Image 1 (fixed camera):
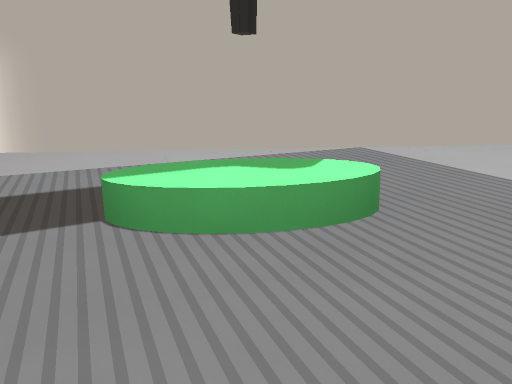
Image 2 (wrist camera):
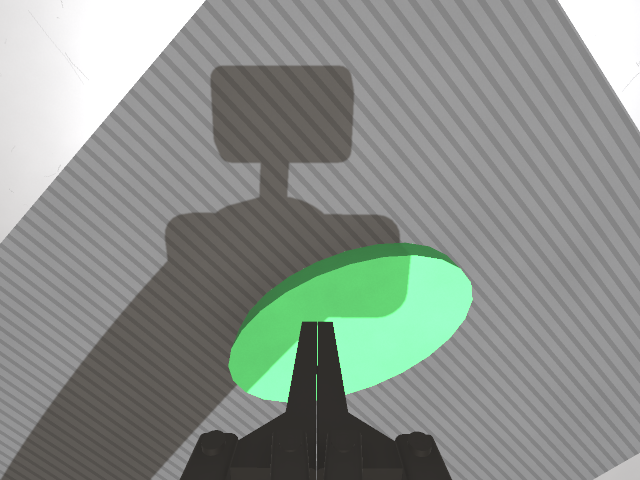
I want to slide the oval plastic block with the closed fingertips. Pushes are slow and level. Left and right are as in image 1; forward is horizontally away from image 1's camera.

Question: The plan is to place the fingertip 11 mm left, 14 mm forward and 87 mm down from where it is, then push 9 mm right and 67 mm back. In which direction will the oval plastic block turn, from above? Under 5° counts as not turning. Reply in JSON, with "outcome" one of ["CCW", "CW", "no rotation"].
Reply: {"outcome": "no rotation"}
